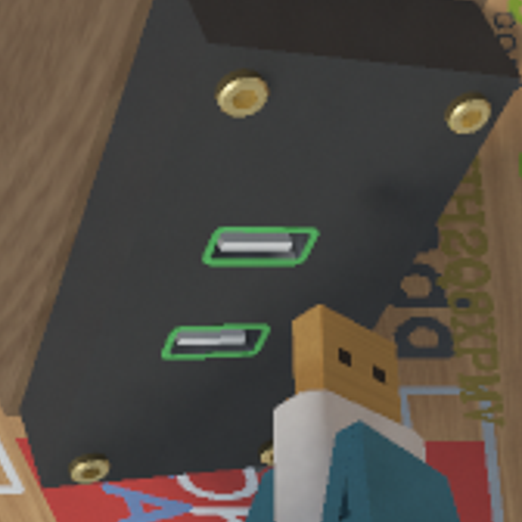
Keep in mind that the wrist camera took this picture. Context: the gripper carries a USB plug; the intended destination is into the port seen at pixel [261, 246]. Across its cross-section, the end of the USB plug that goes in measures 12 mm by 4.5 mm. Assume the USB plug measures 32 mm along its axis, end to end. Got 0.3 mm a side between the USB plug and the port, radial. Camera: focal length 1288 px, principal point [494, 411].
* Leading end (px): [344, 331]
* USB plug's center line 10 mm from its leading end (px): [349, 408]
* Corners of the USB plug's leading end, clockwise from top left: [290, 319], [319, 301], [396, 342], [368, 359]
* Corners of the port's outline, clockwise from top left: [221, 231], [312, 233], [298, 259], [209, 259]
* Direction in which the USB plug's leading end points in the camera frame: [-0.11, -0.86, 0.50]
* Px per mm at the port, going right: 8.0
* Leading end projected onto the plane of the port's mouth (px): [277, 181]
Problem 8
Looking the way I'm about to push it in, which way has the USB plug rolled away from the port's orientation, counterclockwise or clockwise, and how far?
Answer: Clockwise, 22°.
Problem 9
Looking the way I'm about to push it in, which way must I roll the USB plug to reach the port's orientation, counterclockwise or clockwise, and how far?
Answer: Counterclockwise, 22°.
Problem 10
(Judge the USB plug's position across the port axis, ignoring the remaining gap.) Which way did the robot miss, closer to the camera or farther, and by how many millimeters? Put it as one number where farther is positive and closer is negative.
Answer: -10.2 mm
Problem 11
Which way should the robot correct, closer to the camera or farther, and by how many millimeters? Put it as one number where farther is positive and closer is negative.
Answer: +10.2 mm
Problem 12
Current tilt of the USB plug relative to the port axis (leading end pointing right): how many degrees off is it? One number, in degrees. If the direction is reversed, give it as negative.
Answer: 17
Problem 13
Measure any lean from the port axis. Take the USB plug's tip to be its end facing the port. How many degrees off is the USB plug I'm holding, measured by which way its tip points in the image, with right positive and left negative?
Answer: 17°
